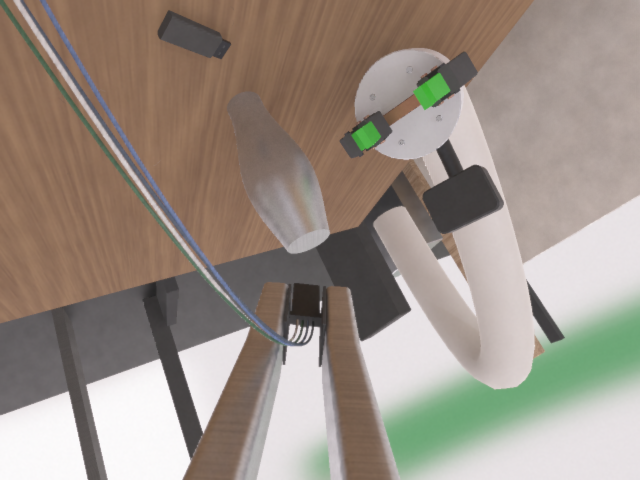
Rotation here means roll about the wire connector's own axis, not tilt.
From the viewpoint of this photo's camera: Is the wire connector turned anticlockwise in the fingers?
no
